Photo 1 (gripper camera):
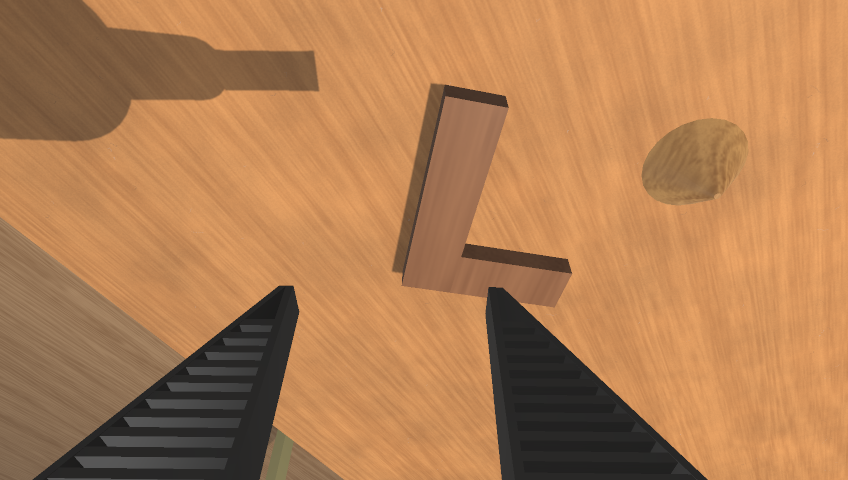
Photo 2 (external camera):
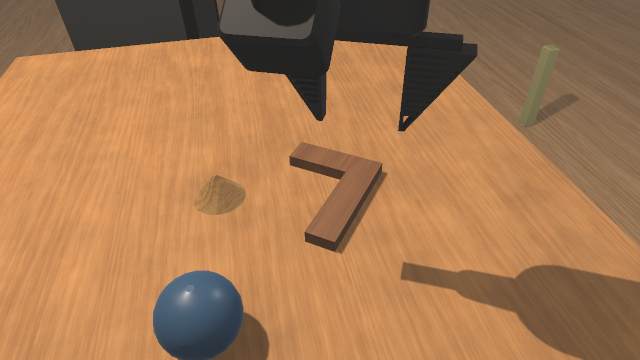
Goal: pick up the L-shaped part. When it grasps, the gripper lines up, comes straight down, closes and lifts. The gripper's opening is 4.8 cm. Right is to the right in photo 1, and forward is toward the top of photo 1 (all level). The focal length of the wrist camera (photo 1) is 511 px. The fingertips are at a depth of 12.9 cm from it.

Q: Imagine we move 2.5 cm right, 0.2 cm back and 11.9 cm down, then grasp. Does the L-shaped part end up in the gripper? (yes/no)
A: yes

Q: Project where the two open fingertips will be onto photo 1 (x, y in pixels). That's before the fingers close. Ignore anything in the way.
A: (410, 102) and (521, 102)
